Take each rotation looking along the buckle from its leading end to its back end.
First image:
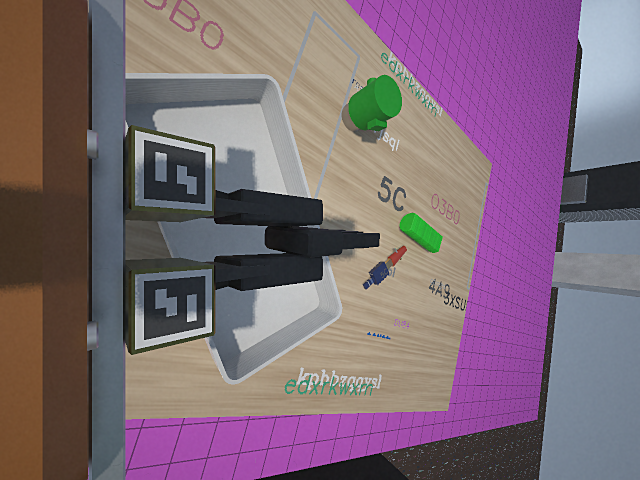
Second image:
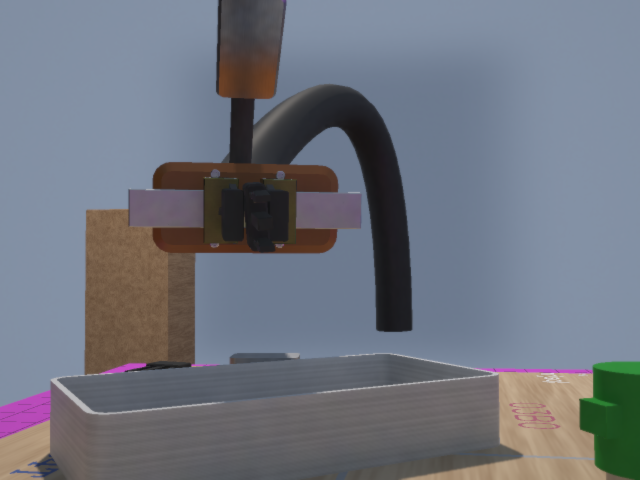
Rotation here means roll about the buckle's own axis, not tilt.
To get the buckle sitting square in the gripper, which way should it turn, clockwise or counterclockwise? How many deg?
clockwise, 6°
